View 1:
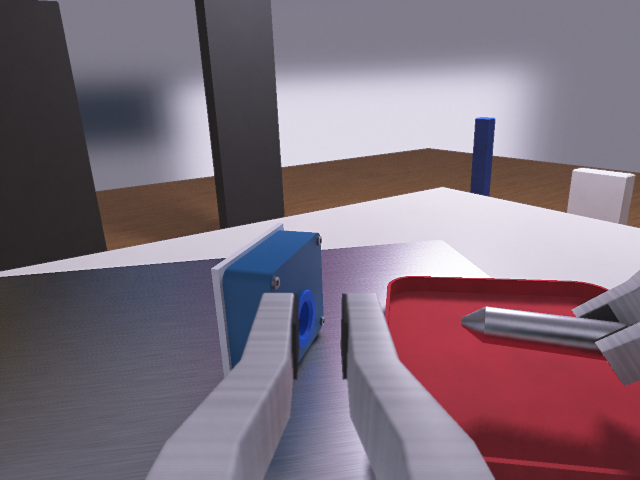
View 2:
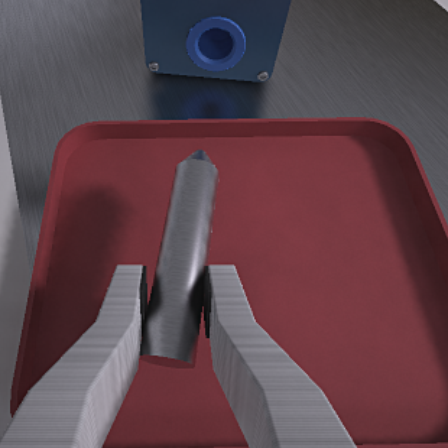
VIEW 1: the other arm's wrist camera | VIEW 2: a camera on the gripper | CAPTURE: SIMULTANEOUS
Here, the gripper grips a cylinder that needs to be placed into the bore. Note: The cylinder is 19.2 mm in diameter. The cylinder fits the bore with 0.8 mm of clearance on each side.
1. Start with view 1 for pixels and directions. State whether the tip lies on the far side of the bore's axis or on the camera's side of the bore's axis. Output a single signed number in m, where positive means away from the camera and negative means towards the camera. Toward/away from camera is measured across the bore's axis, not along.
-0.0053
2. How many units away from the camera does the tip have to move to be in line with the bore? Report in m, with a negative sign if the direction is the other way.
0.0053
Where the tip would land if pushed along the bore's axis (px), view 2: (216, 29)
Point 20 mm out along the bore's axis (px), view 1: (337, 323)
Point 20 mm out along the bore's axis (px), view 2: (212, 69)
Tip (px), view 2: (200, 152)
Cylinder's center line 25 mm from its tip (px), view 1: (511, 328)
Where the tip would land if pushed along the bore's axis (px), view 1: (305, 303)
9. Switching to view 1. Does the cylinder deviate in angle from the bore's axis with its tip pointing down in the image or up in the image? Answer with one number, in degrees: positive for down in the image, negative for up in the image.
-1.0
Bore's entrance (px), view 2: (215, 46)
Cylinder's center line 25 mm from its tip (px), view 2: (192, 199)
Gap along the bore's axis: 0.0899 m
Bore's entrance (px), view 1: (306, 319)
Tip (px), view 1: (461, 321)
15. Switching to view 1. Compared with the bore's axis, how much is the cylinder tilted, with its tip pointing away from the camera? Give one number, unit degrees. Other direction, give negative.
1.0
